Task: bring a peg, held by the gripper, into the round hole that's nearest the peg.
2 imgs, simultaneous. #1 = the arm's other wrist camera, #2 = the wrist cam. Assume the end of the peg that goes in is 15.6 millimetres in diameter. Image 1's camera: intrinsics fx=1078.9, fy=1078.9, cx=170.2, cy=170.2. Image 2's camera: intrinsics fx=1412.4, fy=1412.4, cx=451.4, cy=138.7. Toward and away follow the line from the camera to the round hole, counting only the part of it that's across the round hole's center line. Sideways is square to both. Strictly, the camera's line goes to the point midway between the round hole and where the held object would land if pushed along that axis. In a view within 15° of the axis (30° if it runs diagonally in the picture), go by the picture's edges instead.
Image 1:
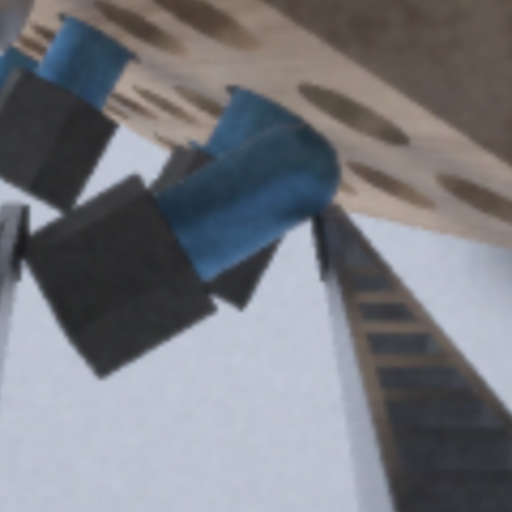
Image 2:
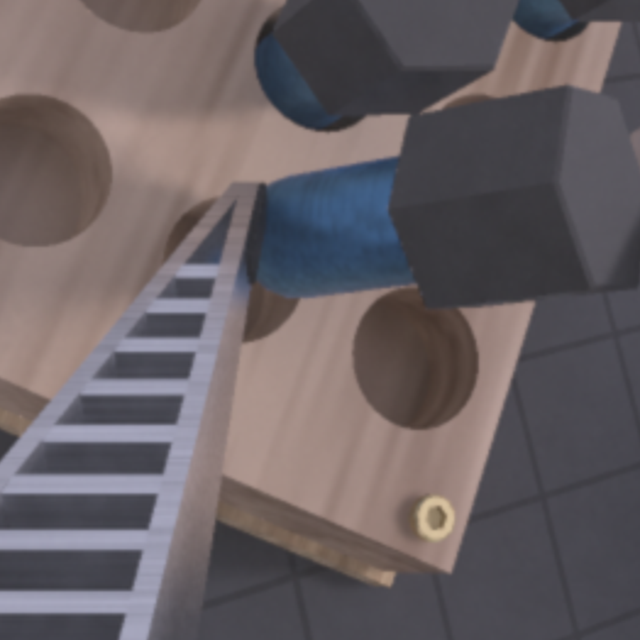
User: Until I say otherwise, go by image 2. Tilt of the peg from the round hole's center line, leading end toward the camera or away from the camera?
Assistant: toward
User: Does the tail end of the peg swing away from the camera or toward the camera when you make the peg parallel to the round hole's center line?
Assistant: toward
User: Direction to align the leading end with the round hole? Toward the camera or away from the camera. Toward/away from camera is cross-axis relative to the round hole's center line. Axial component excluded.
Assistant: toward
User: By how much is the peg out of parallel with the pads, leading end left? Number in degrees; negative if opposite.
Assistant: 60
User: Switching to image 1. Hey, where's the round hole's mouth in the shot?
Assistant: (352, 115)
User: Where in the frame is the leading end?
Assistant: (333, 148)
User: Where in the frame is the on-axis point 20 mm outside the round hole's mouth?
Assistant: (292, 228)
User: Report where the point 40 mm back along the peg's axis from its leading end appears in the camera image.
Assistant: (112, 277)
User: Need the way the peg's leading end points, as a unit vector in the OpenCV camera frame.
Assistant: [0.86, -0.50, 0.03]
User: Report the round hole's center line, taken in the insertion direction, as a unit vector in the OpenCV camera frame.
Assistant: [0.48, -0.87, 0.09]
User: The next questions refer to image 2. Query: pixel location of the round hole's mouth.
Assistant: (235, 268)
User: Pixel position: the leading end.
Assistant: (252, 244)
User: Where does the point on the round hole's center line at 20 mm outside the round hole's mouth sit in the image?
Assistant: (294, 239)
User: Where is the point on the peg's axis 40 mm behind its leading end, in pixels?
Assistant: (531, 200)
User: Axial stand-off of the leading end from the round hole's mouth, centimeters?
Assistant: 0.57 cm
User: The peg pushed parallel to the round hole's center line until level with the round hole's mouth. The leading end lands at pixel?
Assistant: (236, 252)
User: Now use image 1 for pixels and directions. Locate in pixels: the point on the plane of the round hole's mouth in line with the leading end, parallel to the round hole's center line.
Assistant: (350, 116)
